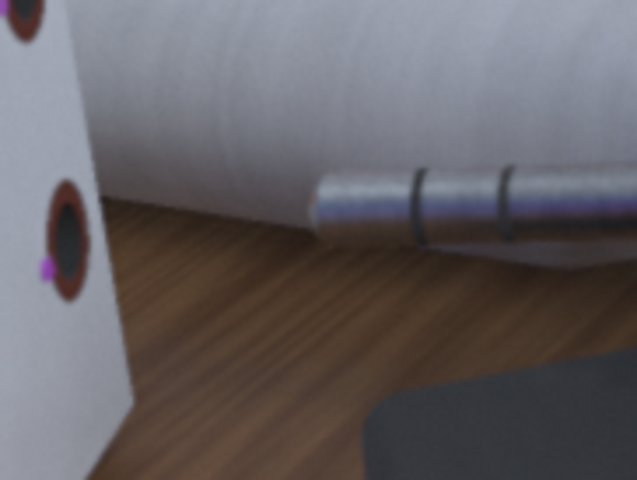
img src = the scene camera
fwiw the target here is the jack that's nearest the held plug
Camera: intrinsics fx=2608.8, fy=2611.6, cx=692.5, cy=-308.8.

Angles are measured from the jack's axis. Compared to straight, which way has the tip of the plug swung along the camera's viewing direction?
Away from the camera
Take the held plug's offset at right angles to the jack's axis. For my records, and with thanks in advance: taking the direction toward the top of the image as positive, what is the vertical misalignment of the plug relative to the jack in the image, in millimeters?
+1 mm
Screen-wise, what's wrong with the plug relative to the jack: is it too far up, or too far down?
It's too far up on the screen.
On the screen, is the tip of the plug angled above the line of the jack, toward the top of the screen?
Yes
